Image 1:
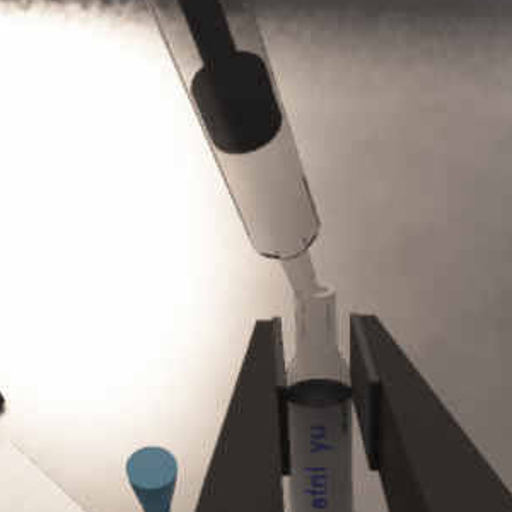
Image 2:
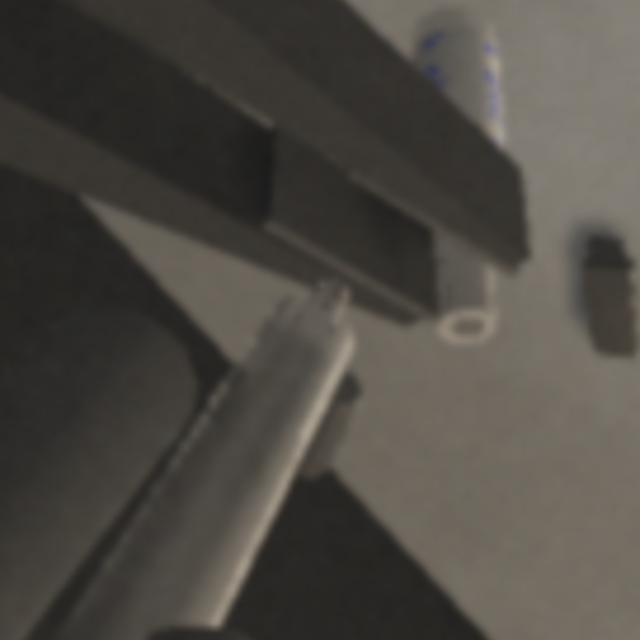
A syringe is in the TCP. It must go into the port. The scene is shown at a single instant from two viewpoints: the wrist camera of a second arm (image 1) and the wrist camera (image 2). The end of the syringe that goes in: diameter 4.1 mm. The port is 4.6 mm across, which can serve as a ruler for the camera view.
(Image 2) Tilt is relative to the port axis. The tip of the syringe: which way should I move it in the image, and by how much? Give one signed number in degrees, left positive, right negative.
9.7°

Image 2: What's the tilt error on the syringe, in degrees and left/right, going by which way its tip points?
9.7° right

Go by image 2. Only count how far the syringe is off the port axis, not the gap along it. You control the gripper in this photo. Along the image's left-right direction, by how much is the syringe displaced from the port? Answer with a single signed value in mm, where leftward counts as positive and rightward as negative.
+15.3 mm

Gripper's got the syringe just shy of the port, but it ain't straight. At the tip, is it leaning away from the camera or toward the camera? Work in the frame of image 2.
Away

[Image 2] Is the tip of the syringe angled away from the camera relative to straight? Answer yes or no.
yes

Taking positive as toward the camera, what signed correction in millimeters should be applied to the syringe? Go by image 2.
-20.6 mm

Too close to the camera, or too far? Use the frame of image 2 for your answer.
Too close.

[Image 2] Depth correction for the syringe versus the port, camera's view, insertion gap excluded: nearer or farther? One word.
farther
